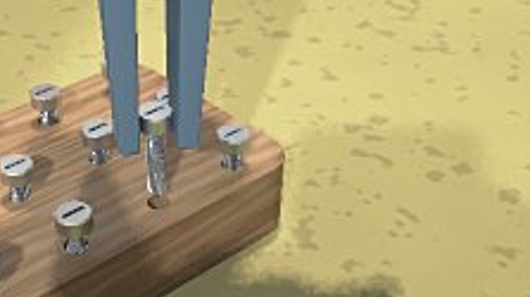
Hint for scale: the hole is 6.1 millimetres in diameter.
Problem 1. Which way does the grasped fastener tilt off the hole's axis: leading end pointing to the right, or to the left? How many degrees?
0 deg

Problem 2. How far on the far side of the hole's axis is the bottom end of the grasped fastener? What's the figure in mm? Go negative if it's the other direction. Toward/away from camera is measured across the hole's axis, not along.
2.6
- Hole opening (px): x=158, y=202
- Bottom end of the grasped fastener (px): x=156, y=190
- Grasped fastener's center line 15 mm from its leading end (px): x=155, y=143
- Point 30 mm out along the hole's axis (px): x=156, y=106
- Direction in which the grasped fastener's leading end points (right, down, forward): [0.04, 0.82, 0.58]
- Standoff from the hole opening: 2.0 mm
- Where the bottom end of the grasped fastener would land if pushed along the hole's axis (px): x=156, y=196
